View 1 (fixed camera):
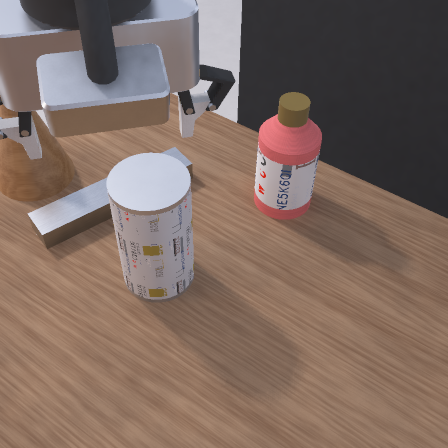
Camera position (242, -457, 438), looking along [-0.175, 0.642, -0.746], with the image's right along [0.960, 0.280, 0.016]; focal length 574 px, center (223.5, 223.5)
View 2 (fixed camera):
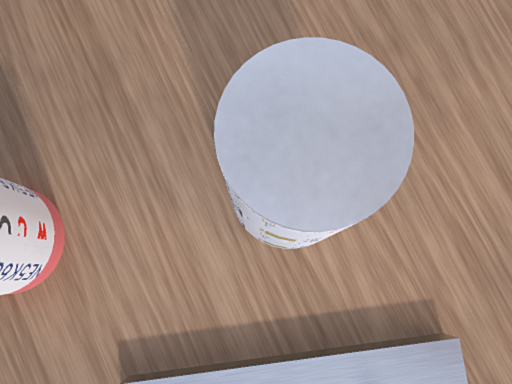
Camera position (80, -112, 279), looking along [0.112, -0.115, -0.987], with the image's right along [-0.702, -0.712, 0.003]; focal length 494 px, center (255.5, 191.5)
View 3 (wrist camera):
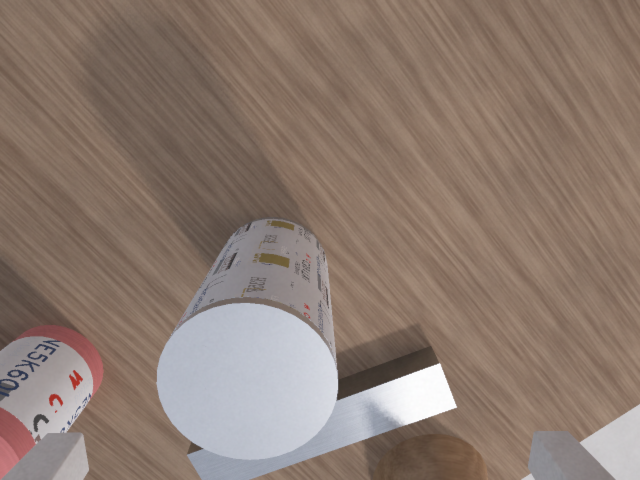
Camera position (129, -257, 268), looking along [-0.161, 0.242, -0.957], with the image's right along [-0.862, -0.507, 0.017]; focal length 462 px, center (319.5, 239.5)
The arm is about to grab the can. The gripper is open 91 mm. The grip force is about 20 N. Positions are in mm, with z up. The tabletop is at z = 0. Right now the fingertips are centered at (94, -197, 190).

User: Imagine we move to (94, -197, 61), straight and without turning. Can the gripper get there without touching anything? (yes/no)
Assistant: no

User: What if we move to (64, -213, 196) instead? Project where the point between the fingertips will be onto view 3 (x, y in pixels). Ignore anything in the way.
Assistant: (487, 476)

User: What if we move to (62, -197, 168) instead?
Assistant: (417, 439)

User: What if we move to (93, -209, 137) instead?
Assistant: (336, 299)

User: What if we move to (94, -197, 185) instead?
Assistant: (310, 434)

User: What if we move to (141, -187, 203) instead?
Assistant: (41, 436)

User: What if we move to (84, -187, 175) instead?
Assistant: (327, 451)

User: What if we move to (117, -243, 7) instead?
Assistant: (318, 133)
